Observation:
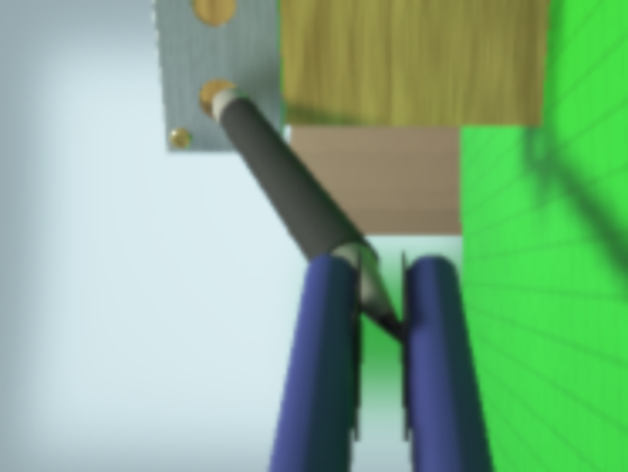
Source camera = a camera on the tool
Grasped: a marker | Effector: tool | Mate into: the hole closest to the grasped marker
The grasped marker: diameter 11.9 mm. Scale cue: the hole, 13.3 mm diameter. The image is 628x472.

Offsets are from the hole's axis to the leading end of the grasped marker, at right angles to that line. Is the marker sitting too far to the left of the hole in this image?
No
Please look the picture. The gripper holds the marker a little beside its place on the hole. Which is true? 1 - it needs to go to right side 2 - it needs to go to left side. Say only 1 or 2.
2
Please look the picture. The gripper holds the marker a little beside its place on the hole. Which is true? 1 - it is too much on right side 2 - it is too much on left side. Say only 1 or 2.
1
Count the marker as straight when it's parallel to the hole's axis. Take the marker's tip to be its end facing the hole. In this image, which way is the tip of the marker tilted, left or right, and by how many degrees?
Left, 21 degrees
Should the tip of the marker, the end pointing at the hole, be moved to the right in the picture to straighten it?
Yes
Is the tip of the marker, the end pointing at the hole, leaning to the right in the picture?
No
